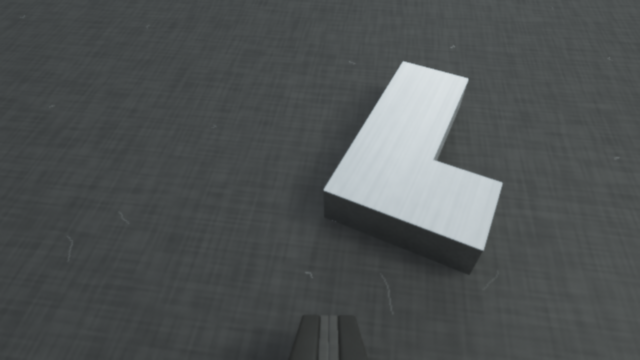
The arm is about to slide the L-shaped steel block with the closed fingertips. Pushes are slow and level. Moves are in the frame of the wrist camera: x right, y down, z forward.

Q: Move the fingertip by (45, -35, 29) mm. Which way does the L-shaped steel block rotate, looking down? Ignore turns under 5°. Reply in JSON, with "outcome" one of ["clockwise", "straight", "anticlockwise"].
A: {"outcome": "anticlockwise"}
